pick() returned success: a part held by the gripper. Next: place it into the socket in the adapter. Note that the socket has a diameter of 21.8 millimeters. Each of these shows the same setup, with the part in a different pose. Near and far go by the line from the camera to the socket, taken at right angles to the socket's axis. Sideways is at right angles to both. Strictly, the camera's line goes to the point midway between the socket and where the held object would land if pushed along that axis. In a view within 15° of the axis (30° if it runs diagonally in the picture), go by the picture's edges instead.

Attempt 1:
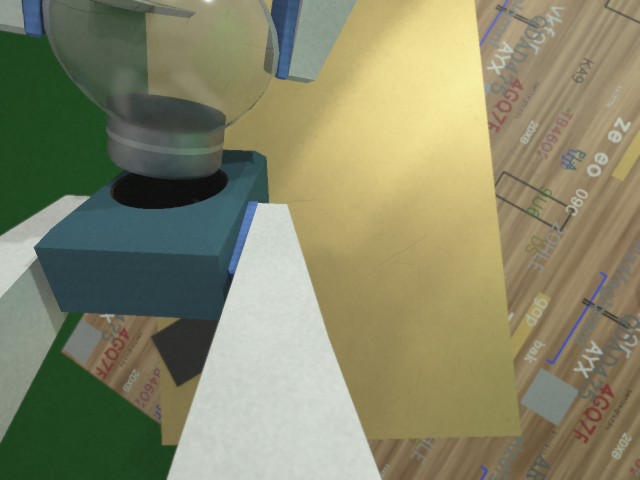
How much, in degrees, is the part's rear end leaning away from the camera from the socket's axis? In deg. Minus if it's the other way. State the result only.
0.5
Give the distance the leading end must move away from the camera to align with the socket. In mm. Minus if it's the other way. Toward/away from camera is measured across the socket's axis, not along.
-4.0
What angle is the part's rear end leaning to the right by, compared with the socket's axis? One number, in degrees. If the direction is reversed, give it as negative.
12.1
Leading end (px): [167, 161]
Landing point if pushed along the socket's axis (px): [169, 175]

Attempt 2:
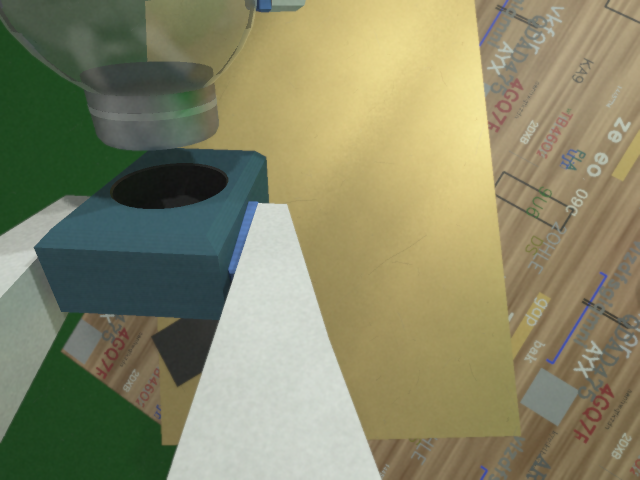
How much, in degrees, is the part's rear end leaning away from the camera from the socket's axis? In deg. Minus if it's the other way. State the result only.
0.0
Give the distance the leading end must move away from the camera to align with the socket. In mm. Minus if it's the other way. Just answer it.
0.0
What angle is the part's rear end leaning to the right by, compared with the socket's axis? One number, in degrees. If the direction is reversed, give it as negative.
0.0
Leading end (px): [161, 132]
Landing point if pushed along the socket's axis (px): [171, 183]

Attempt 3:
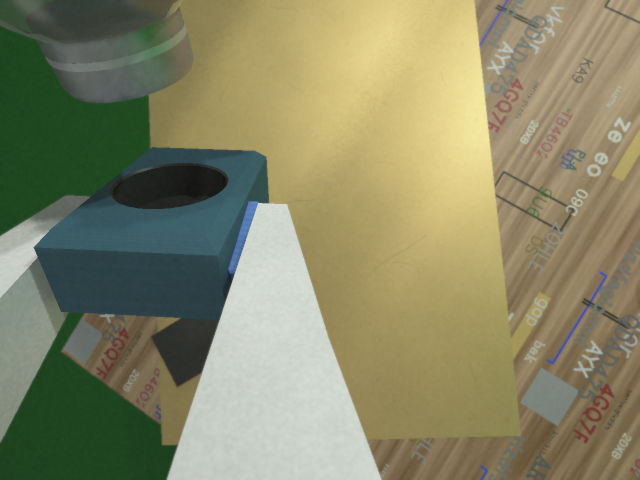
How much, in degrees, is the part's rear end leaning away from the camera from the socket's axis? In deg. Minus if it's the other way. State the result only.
-10.8
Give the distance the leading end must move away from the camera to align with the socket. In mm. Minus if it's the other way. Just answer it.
0.9
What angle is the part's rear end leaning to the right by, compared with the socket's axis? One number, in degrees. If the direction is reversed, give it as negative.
-10.6
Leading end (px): [132, 73]
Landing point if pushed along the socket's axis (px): [156, 187]

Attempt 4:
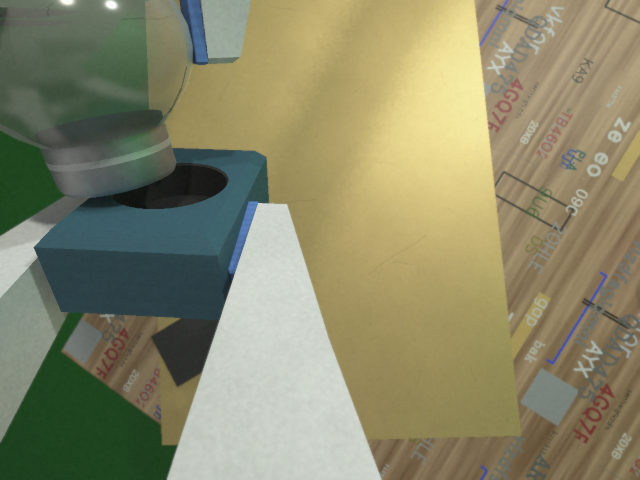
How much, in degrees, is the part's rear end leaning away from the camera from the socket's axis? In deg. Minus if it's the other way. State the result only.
7.2
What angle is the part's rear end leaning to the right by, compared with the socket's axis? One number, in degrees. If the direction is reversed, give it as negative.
-5.2
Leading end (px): [121, 178]
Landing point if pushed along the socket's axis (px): [123, 186]

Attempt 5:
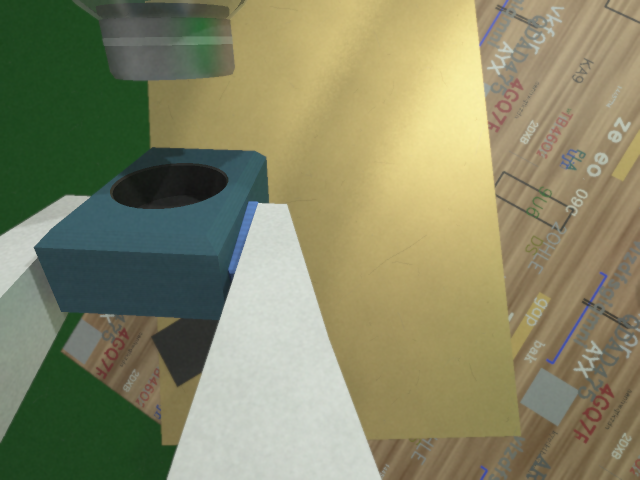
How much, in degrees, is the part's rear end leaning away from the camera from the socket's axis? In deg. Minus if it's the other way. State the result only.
5.9
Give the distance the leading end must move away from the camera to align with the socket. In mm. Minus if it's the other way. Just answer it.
-2.5
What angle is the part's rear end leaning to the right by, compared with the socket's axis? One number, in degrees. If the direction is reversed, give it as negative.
0.3
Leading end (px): [176, 75]
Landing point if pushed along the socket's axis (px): [192, 176]

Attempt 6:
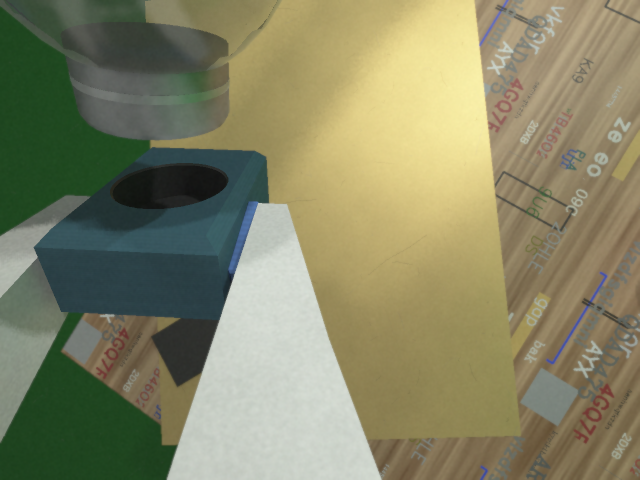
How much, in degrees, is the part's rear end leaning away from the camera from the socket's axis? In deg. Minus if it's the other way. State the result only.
-6.3
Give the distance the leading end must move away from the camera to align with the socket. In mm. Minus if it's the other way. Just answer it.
12.4
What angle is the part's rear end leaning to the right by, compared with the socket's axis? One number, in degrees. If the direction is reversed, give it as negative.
4.0
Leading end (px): [158, 113]
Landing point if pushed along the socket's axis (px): [177, 210]

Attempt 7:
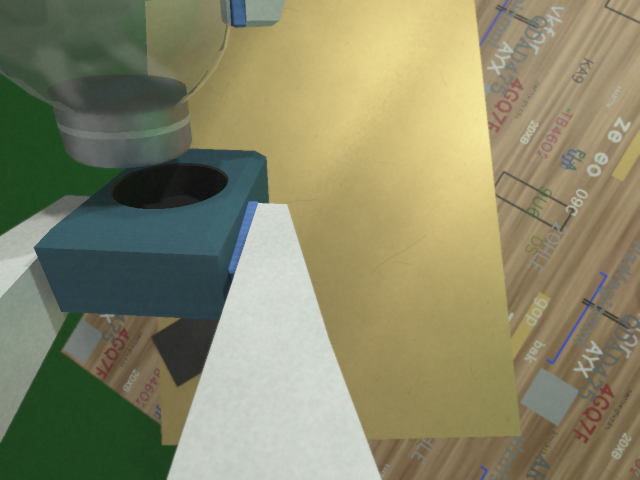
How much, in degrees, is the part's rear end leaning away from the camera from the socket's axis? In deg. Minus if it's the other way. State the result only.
-1.3
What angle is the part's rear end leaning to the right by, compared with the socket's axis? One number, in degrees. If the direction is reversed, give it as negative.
2.1
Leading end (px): [132, 147]
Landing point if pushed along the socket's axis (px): [142, 187]
